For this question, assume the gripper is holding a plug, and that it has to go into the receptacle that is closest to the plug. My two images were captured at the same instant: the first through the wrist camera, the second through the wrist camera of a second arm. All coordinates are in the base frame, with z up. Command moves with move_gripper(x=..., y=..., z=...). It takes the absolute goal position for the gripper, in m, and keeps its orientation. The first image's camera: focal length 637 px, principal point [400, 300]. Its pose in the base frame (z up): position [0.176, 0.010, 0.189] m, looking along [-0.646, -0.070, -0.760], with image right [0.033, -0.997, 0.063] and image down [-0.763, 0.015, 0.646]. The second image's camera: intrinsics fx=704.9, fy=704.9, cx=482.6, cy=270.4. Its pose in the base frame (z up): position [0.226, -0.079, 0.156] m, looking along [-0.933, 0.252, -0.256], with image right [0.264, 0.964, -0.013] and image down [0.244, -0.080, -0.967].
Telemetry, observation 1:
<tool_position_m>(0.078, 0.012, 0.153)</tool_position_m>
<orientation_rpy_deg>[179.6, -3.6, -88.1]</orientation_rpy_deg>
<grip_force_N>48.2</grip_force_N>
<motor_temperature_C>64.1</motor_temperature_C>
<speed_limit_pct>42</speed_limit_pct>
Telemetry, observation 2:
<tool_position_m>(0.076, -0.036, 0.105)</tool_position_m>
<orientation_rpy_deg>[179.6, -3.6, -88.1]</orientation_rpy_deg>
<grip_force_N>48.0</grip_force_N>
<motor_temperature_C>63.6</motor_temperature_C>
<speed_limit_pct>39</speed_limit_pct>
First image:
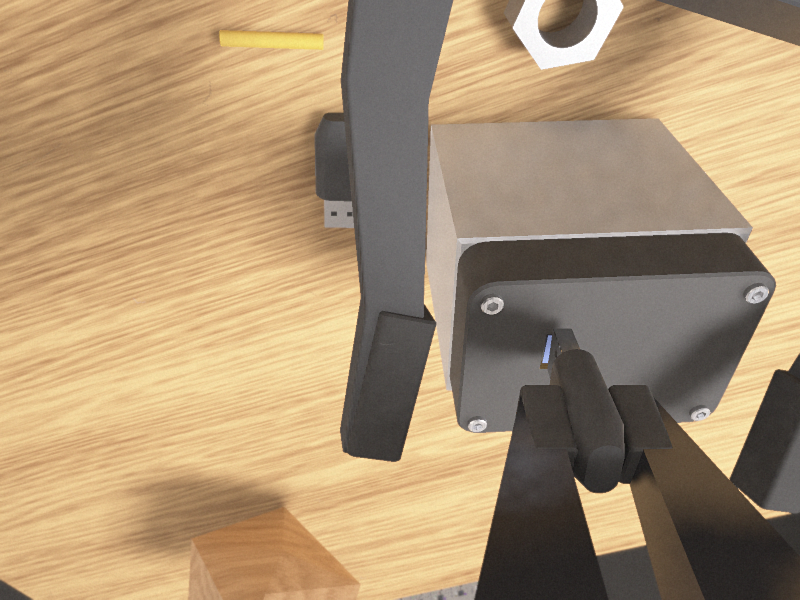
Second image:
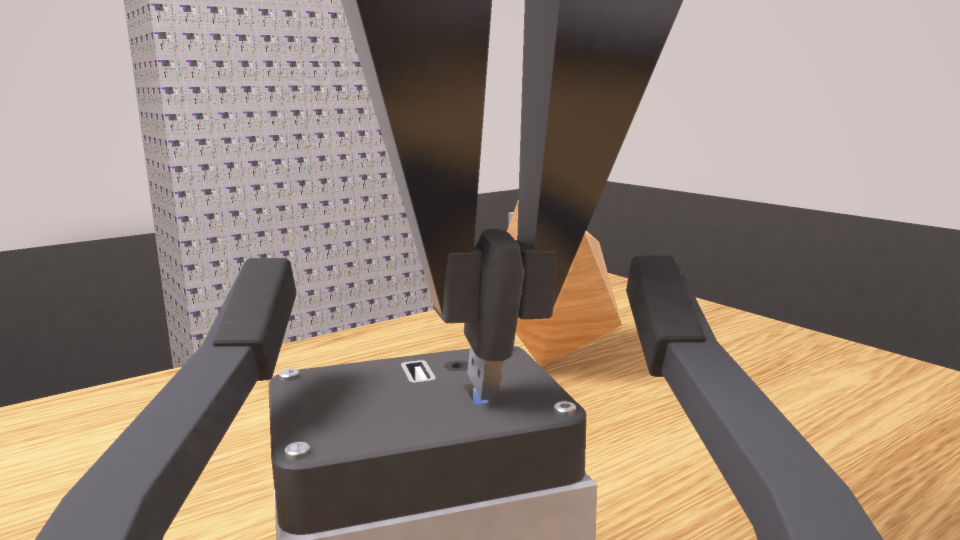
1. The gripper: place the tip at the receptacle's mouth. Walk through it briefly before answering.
Now at (0.076, -0.036, 0.105)
Move by (-0.004, 0.000, -0.004)
x: 0.076 - 0.004 = 0.072
y: -0.036 + 0.000 = -0.036
z: 0.105 - 0.004 = 0.101
Final answer: move_gripper(x=0.072, y=-0.036, z=0.101)
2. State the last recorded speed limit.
39%
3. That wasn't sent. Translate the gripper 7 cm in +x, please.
move_gripper(x=0.146, y=-0.036, z=0.105)
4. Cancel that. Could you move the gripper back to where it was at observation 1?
move_gripper(x=0.078, y=0.012, z=0.153)
